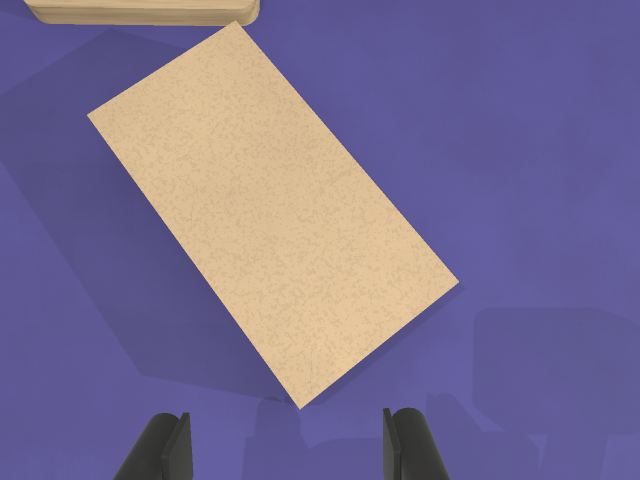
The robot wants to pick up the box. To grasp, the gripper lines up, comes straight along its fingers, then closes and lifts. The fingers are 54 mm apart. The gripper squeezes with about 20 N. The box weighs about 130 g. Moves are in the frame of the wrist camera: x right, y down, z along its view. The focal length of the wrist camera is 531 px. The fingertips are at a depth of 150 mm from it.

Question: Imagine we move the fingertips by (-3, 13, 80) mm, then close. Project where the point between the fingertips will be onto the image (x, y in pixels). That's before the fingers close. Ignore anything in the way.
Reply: (291, 401)

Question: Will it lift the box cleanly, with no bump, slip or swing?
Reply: No

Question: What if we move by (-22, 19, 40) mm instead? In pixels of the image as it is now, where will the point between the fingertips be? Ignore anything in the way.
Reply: (233, 453)

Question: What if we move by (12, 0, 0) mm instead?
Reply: (328, 442)

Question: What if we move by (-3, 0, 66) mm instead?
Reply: (289, 380)

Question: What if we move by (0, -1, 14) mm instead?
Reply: (290, 420)

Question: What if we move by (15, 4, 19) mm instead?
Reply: (337, 431)
